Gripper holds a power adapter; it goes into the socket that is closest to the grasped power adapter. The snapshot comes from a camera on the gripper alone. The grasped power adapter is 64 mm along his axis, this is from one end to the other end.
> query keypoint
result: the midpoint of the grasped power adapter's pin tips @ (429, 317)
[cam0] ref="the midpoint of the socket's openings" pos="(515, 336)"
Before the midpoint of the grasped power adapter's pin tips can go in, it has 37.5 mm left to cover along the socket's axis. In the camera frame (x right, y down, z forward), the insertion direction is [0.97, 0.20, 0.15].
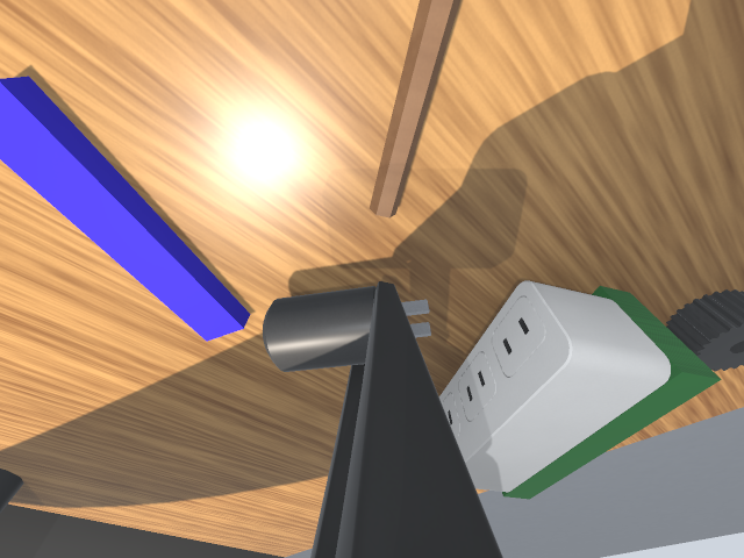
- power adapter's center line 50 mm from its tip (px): (308, 331)
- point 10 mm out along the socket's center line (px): (493, 332)
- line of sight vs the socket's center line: 55°
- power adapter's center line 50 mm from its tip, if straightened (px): (303, 293)
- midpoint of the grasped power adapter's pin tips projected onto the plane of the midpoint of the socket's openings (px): (514, 334)
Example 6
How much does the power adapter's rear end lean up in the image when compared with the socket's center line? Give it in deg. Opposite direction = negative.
-18
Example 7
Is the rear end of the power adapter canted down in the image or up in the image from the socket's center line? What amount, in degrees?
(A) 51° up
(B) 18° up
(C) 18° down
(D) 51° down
C
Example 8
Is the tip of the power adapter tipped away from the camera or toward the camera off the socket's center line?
toward
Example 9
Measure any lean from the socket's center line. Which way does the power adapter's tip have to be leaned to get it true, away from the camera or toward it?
Away
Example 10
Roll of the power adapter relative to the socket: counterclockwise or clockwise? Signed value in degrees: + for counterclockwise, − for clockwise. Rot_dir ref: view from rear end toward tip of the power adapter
0
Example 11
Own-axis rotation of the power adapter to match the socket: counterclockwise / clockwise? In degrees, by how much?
0°
